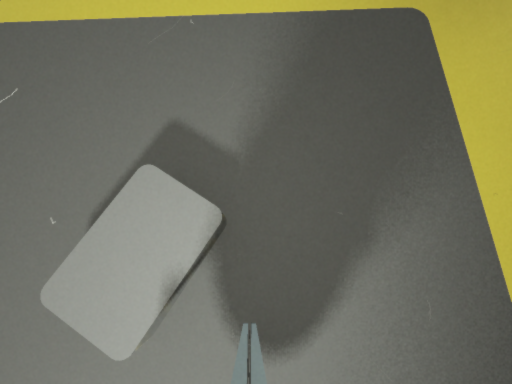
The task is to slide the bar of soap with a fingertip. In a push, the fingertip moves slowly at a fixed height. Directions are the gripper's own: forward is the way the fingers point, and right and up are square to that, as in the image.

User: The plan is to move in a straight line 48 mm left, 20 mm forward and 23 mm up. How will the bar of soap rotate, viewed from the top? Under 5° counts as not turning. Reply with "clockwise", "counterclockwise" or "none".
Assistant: none

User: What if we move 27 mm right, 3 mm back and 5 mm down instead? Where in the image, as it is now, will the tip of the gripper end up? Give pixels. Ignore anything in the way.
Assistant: (301, 338)

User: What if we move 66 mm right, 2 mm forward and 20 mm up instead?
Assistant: (381, 298)

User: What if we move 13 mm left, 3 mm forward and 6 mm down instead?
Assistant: (226, 328)
